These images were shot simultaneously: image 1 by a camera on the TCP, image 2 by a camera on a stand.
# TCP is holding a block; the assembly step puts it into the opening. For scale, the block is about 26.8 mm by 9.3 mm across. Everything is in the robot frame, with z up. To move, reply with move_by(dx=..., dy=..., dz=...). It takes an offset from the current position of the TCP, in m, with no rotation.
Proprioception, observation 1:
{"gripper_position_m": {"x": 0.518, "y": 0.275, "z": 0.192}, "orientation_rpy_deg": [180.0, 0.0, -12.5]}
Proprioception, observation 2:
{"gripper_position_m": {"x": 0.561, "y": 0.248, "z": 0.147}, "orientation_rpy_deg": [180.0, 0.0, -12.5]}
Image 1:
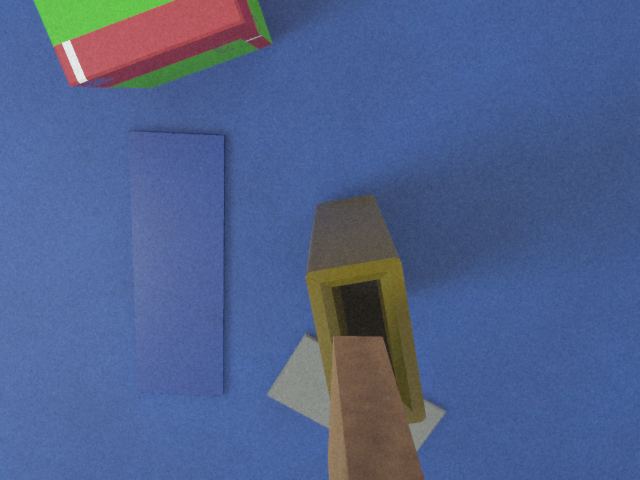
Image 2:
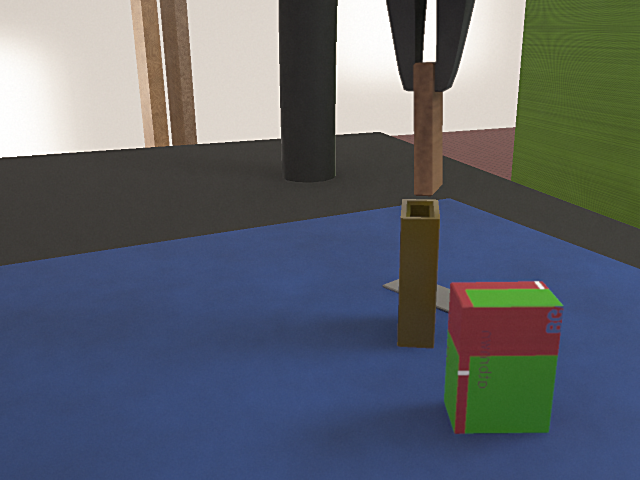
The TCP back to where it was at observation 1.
move_by(dx=-0.043, dy=0.027, dz=0.045)

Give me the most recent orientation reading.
[180.0, 0.0, -12.5]

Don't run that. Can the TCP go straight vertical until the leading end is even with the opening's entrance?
move_by(dx=0.000, dy=0.000, dz=-0.008)

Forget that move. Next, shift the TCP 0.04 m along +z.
move_by(dx=0.000, dy=0.000, dz=0.040)
